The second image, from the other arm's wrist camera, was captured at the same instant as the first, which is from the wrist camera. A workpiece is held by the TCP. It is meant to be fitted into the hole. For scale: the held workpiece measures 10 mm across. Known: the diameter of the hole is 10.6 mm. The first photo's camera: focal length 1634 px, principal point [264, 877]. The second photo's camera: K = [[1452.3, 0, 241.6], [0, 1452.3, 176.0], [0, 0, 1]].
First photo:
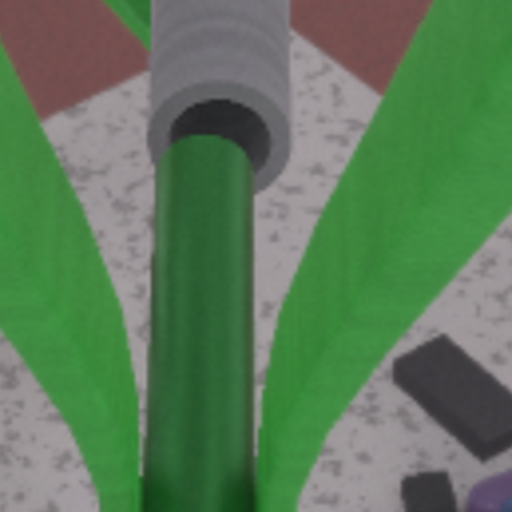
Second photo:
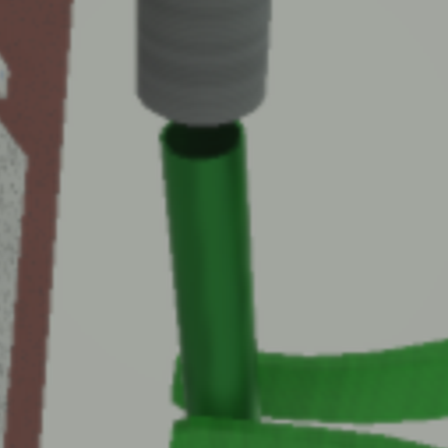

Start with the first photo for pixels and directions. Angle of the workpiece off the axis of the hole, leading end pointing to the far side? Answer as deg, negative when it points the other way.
+5.0

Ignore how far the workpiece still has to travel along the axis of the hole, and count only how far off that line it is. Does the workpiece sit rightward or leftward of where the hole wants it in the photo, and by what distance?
Leftward, 1.5 mm

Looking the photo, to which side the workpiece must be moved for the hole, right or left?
Right
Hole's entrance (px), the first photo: [219, 144]
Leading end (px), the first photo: [204, 178]
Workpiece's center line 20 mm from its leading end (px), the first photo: [202, 314]
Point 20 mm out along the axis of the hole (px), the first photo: [218, 289]
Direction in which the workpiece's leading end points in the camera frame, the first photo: [-0.01, -0.86, 0.51]
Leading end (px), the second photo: [202, 134]
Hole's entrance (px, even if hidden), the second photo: [200, 87]
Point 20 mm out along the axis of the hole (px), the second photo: [196, 224]
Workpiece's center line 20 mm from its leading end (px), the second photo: [212, 267]
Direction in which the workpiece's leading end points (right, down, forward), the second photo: [-0.04, -0.80, -0.60]
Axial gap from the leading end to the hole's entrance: 5.5 mm
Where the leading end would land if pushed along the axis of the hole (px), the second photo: [203, 95]
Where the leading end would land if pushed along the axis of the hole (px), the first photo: [205, 140]
